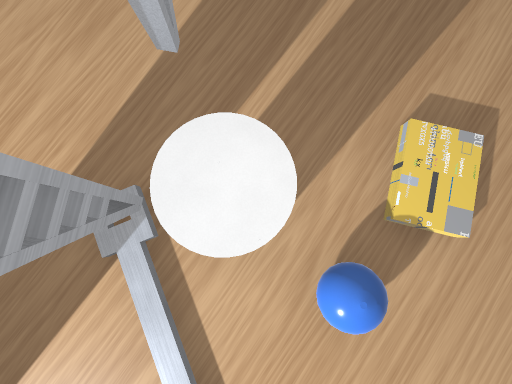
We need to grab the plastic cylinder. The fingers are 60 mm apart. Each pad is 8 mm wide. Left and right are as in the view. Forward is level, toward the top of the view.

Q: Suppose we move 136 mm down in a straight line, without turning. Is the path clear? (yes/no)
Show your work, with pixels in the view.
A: Path of the gripper's tip: (150, 120) to (208, 181)
Height above the table: 132 mm to -4 mm
After 22 mm, a finger hits the plastic cylinder at (151, 201).
Answer: no
